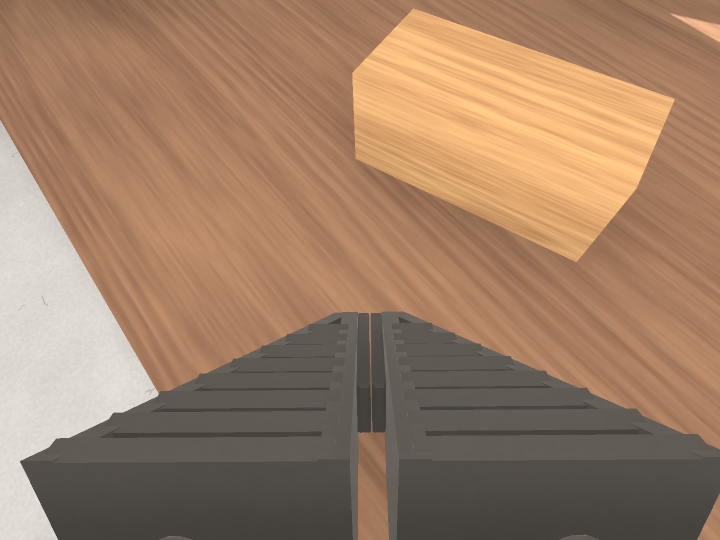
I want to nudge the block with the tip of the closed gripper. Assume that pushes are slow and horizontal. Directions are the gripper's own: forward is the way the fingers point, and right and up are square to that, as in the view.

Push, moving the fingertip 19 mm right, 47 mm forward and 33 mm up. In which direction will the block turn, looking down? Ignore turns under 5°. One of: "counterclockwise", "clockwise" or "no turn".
clockwise
